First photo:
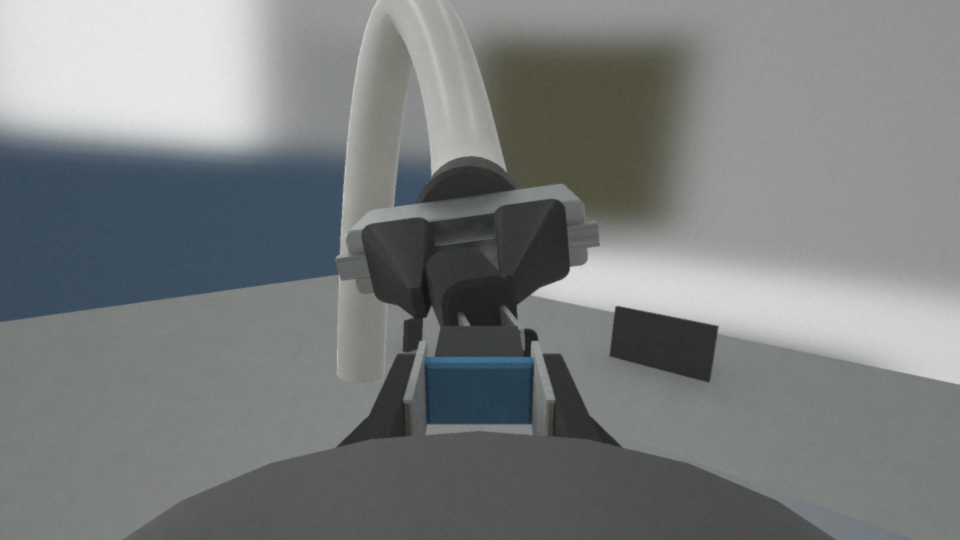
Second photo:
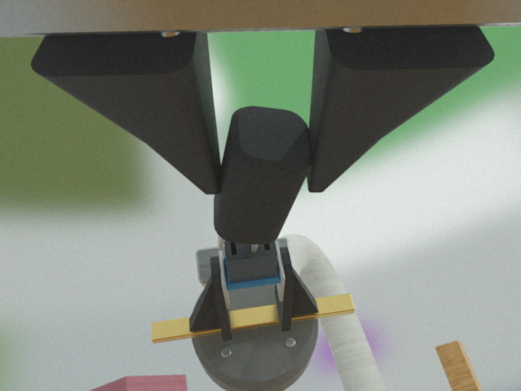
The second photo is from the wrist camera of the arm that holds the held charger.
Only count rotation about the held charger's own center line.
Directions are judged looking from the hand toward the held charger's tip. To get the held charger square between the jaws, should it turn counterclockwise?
No
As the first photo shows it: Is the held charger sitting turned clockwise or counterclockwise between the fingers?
Clockwise
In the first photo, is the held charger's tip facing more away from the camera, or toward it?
Toward
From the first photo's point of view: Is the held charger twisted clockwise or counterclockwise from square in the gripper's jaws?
Clockwise
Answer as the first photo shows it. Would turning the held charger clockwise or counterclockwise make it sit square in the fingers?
Counterclockwise
